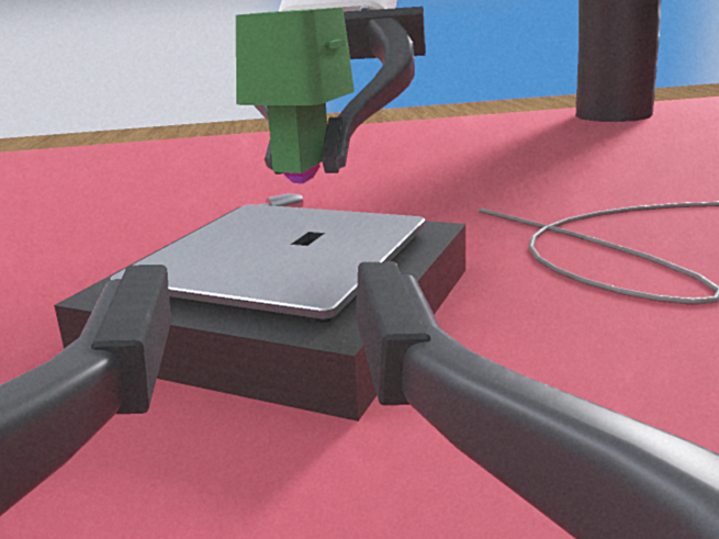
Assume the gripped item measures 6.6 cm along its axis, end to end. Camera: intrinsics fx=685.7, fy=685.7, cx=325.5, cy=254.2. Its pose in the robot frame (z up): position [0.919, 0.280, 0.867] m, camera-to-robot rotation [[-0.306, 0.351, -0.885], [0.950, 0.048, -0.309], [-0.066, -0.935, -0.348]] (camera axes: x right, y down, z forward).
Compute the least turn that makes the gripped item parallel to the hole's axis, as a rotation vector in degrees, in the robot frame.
[0, 0, 0]
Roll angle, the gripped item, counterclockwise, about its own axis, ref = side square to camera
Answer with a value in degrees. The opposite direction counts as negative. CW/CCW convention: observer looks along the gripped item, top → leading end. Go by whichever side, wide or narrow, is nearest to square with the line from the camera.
-28
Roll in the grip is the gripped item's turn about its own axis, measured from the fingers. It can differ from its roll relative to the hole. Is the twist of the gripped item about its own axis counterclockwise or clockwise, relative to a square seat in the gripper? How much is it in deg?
14° clockwise
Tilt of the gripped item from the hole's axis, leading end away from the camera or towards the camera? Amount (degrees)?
0°
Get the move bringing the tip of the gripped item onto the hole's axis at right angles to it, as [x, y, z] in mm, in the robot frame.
[0.1, 0.1, 0.0]
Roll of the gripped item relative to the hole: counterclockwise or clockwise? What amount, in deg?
0°
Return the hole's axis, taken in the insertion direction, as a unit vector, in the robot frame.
[0.00, 0.00, -1.00]
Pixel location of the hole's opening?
(308, 238)
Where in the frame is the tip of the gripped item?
(303, 180)
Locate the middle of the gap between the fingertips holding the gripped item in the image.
(303, 165)
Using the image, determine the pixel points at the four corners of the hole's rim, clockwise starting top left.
(289, 244), (308, 231), (325, 232), (307, 246)
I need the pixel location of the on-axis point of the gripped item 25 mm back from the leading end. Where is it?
(298, 119)
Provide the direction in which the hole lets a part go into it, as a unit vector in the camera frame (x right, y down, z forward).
[0.07, 0.94, 0.35]
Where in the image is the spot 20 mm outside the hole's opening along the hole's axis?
(304, 192)
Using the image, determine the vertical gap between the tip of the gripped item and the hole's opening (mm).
25.1
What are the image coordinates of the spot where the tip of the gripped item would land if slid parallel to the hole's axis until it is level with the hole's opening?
(308, 238)
